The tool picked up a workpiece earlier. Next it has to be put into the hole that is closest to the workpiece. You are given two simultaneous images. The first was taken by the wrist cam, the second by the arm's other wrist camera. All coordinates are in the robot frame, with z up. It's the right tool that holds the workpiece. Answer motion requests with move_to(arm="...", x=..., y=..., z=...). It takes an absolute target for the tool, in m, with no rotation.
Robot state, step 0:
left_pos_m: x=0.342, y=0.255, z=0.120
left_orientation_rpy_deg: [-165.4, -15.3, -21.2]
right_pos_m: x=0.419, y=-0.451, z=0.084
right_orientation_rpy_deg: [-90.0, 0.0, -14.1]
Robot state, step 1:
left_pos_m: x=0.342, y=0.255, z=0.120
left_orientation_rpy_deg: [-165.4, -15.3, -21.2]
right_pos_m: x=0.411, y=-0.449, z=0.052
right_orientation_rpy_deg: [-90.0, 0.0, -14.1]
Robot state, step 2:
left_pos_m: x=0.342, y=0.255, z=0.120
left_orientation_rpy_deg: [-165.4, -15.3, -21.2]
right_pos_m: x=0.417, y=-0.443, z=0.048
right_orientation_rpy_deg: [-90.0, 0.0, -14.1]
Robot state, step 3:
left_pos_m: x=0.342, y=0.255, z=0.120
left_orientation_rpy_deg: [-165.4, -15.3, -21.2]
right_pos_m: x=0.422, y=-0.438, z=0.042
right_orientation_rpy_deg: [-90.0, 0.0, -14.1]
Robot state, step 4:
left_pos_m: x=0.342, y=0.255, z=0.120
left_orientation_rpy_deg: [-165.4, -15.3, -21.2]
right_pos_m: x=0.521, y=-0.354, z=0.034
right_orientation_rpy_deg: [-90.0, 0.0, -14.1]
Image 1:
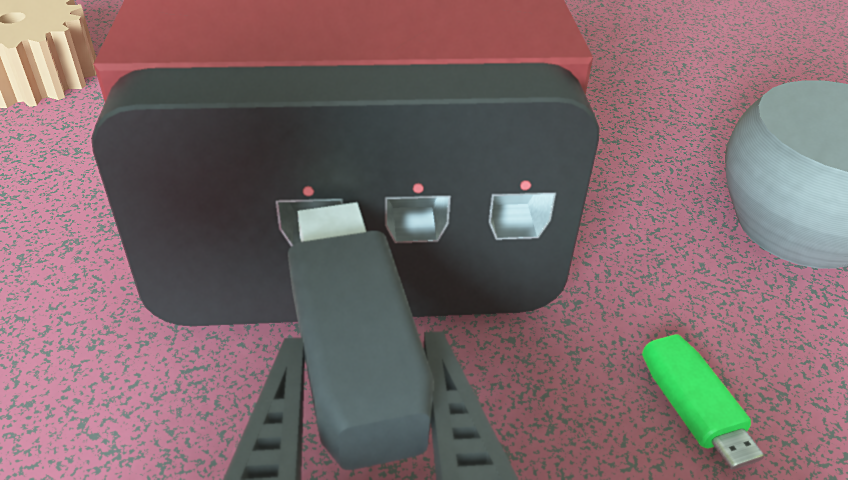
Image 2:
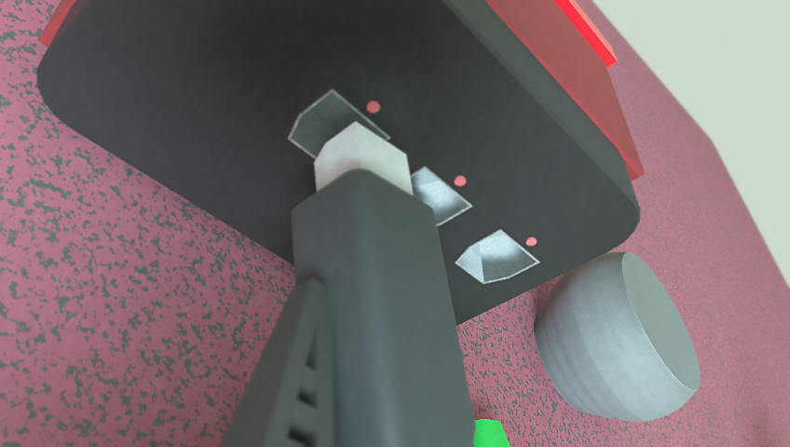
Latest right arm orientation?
[-90.0, 0.0, -14.1]
